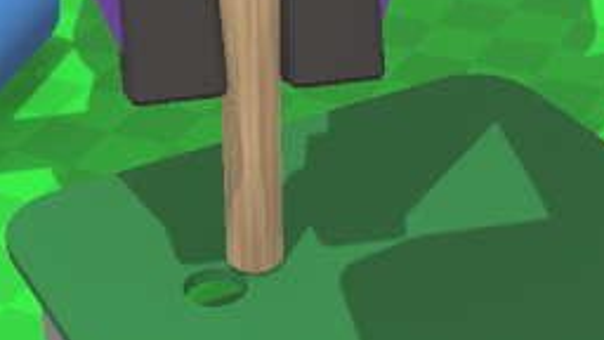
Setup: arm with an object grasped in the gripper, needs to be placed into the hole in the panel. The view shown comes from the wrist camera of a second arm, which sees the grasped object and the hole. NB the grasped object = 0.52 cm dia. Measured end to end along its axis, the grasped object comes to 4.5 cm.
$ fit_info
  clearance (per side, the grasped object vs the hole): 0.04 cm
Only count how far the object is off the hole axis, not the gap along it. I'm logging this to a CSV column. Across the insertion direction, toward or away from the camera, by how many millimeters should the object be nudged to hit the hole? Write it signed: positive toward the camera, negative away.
3.7
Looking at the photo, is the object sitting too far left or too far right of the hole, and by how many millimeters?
Too far right, 3.8 mm
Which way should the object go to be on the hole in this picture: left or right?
left
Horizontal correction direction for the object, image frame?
left
